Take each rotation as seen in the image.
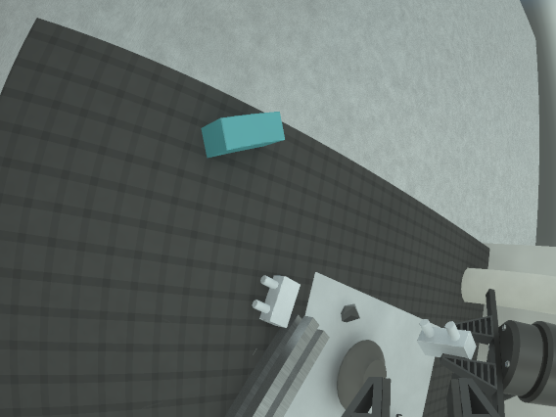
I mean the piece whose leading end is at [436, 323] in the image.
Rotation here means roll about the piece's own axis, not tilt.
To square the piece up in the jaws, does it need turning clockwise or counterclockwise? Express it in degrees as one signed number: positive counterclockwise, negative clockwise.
20
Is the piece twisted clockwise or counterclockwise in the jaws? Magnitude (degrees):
Clockwise, 20°
